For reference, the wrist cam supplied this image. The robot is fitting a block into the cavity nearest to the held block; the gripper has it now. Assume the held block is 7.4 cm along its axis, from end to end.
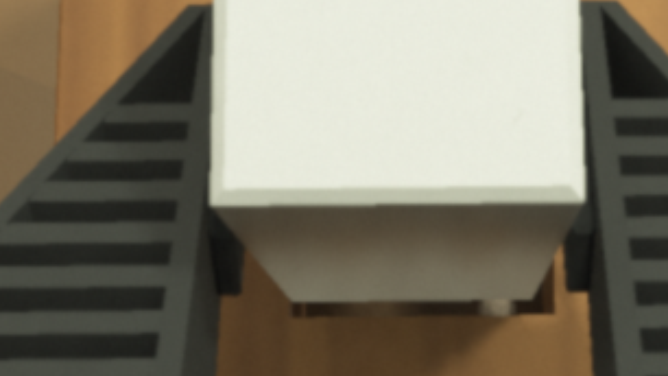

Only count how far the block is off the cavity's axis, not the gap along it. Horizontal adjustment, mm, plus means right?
1 mm

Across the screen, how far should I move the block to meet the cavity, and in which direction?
1 mm to the right
